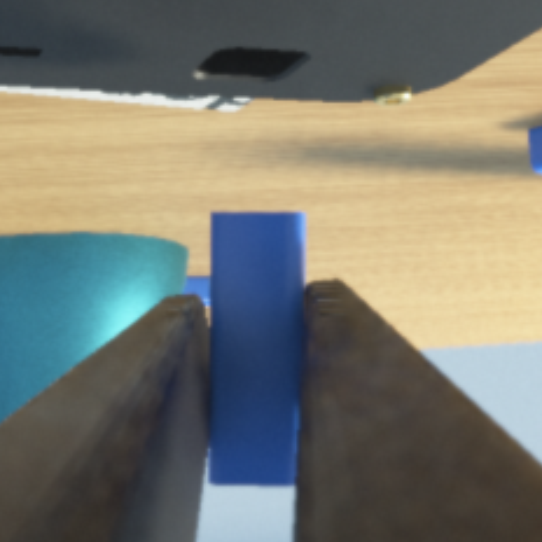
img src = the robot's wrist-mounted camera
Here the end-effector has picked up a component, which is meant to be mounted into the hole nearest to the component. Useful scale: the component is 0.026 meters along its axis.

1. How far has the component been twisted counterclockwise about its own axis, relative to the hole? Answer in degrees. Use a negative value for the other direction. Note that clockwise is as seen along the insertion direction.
26
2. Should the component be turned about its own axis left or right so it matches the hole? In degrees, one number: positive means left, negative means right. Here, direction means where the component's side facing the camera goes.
-26
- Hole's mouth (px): [251, 65]
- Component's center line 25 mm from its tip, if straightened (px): [276, 471]
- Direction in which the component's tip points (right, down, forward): [0.00, -1.00, 0.06]
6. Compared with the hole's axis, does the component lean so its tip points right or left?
Right
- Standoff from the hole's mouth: 14.9 mm
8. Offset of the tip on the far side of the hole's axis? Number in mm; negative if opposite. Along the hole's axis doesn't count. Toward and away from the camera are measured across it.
1.4
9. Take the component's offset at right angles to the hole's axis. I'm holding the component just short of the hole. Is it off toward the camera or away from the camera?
It's off away from the camera.
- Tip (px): [258, 212]
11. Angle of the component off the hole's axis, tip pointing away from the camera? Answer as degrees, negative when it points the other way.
-10
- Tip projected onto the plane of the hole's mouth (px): [249, 69]
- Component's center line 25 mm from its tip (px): [257, 467]
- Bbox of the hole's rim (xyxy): [191, 47, 312, 82]
